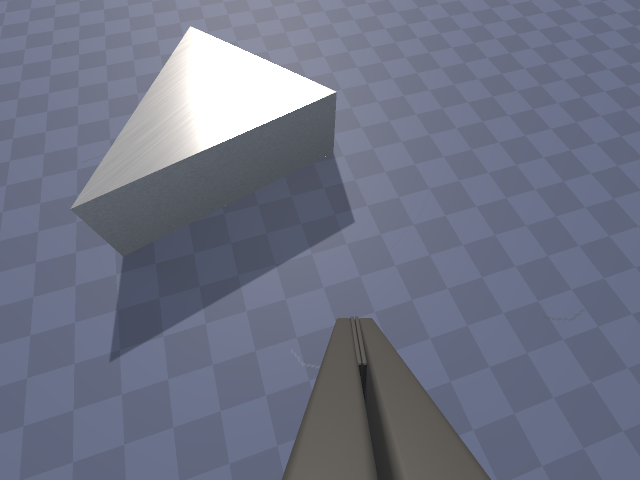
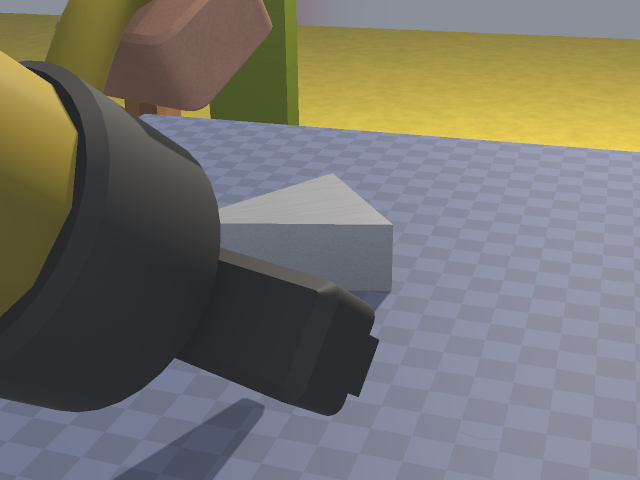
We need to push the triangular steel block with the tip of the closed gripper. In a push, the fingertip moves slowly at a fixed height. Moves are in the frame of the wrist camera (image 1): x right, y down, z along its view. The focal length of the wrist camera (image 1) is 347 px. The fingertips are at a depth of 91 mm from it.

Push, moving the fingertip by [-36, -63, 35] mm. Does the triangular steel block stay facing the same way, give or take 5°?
No
